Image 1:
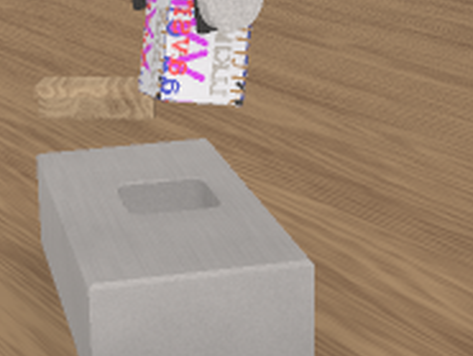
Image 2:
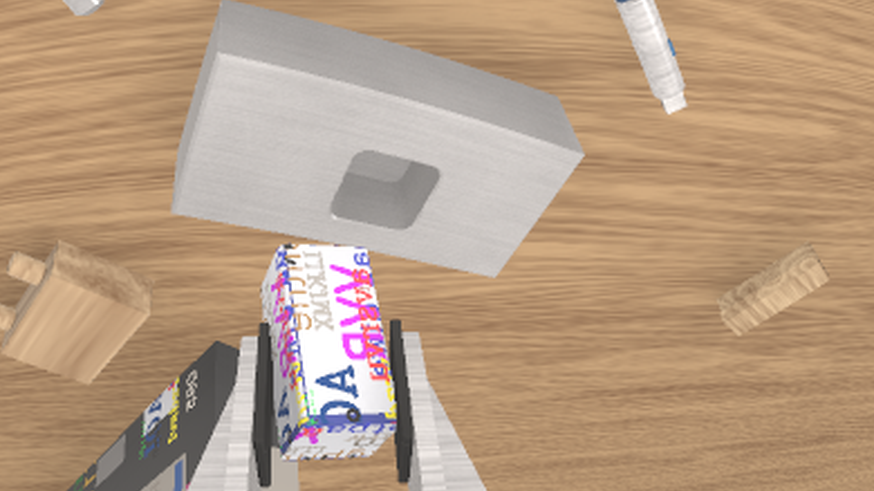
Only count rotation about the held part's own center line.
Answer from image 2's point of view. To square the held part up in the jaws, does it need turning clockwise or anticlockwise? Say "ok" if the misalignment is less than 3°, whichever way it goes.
anticlockwise

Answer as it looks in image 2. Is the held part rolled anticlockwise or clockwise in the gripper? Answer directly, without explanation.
clockwise

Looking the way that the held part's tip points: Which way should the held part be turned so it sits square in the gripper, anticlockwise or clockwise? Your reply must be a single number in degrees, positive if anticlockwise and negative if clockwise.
18

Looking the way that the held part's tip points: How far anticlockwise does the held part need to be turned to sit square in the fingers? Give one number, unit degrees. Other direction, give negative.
18
